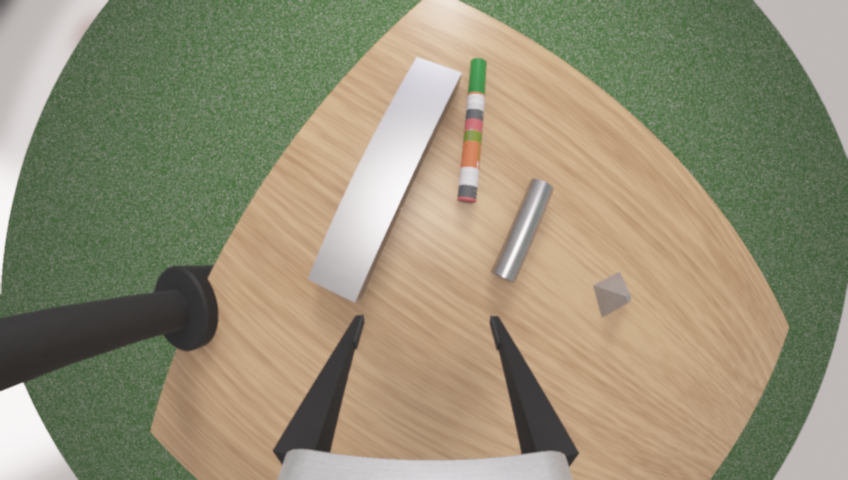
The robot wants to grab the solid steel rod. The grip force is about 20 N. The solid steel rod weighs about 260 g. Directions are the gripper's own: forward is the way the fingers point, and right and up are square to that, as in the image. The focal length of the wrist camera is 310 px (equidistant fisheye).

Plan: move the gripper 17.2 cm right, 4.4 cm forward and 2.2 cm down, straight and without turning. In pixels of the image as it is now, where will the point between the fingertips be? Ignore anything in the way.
[629, 298]

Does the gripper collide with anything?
No.

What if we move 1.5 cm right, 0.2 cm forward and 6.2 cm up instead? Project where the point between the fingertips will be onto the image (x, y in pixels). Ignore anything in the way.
[458, 213]

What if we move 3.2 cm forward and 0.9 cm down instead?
[427, 302]

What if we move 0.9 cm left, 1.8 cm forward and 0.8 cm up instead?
[411, 291]

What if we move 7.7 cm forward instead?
[427, 261]

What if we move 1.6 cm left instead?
[398, 319]

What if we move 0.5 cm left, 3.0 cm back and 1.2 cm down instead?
[416, 371]

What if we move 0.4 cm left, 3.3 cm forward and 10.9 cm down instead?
[421, 396]

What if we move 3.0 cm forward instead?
[427, 292]
